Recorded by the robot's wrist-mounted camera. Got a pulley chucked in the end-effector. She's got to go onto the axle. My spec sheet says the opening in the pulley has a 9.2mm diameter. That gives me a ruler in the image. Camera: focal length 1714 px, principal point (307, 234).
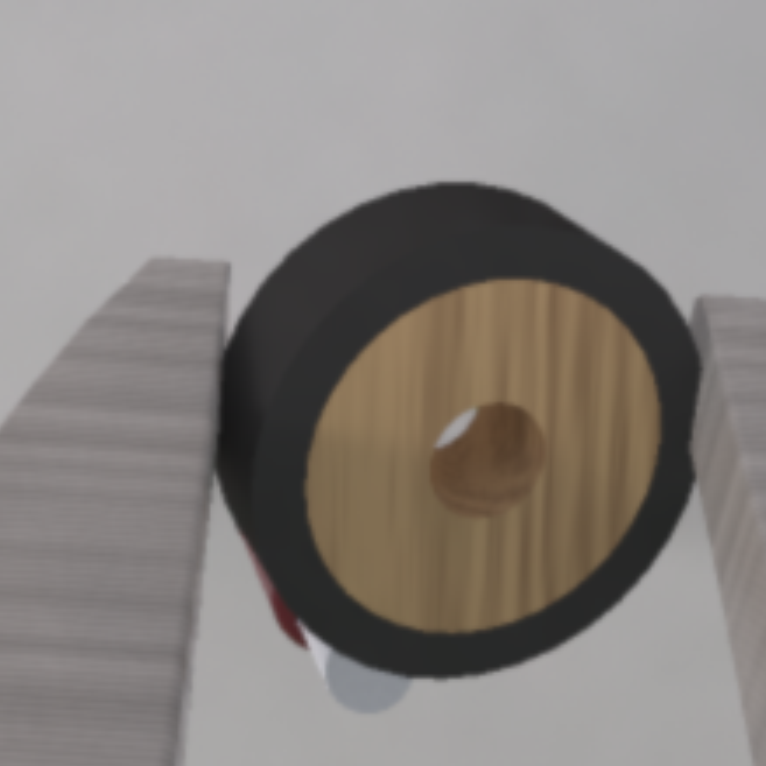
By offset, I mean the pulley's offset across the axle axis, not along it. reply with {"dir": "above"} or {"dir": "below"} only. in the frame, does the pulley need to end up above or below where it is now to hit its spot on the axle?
{"dir": "below"}

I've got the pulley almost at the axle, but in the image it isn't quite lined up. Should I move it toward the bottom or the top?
bottom

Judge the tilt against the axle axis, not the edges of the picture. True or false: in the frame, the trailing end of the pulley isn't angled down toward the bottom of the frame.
False

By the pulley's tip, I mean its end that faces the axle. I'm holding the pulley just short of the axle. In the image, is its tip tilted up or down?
Up

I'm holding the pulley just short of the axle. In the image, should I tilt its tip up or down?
Down

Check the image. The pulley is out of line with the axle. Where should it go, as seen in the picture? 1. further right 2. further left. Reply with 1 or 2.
2

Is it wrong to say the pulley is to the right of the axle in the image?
No

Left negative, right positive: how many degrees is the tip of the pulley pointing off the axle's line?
-10.6°

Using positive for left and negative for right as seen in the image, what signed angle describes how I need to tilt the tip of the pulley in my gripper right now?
-10.6°

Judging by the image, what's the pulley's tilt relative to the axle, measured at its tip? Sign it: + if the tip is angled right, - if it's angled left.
-10.6°
